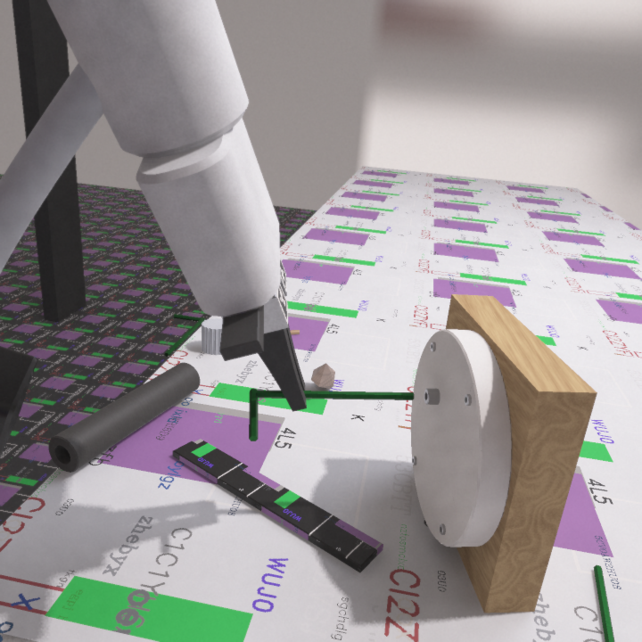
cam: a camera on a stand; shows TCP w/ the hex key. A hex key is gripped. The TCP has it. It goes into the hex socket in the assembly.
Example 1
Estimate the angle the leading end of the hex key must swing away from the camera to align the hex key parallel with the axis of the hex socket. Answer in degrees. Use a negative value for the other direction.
-0.7
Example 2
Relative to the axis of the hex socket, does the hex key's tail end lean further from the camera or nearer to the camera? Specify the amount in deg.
nearer, 0.7°
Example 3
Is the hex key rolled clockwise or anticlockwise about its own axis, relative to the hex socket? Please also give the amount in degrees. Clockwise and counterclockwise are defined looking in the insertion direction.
Hard to tell from this view: somewhere between 41.0° clockwise and 16.0° anticlockwise. A closer look or another angle would help.
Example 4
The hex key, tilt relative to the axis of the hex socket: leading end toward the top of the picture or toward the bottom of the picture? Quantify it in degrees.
up, 0.4°
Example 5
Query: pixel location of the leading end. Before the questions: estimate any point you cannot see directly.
(413, 396)
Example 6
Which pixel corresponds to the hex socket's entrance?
(426, 396)
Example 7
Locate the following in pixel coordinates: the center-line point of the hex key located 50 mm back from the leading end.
(316, 394)
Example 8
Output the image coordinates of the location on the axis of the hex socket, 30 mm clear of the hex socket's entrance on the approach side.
(368, 395)
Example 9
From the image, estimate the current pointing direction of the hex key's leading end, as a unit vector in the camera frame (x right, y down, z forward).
[0.99, 0.03, 0.13]
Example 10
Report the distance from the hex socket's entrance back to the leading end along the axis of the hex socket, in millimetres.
6.3 mm
